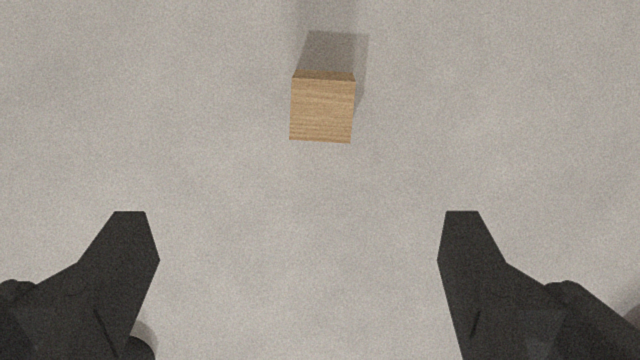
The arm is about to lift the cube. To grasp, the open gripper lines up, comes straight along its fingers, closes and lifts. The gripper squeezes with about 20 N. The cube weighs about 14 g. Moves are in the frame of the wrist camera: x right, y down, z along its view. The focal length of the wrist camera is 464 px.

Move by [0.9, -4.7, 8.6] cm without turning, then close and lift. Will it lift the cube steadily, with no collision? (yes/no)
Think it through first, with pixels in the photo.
Open fingertips: [237, 115] and [411, 114]
Their height above the table: 1.9 cm
Way in: clear.
The fingers overlap it by 1.2 cm from their tips.
Width at the pads: 2.8 cm
Once gripped, the pads press on it head-on.
Weight: about 14 g
Center of mass: [322, 104]
The pads can hold that.
Answer: yes
